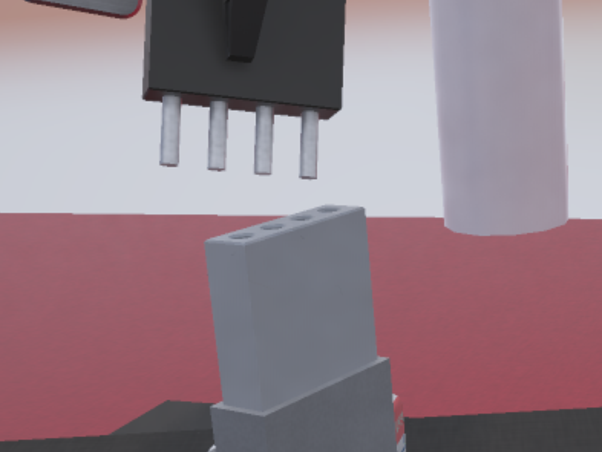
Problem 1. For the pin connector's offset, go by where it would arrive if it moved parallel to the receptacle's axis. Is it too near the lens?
Yes

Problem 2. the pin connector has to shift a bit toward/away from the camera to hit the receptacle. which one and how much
away, 7.2 mm

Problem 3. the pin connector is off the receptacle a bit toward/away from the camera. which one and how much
toward, 7.2 mm

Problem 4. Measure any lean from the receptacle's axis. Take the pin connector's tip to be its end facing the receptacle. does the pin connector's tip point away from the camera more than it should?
no

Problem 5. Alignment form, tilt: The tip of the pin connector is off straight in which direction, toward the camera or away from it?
The tip is off straight by 19° toward the camera.

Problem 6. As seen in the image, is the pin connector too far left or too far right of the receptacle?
Too far left

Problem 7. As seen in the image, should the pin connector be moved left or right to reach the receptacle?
Right

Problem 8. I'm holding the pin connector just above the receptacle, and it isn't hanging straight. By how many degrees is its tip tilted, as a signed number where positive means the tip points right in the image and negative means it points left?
-8°

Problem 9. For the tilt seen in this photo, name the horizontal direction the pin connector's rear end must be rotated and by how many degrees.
Left, 8°
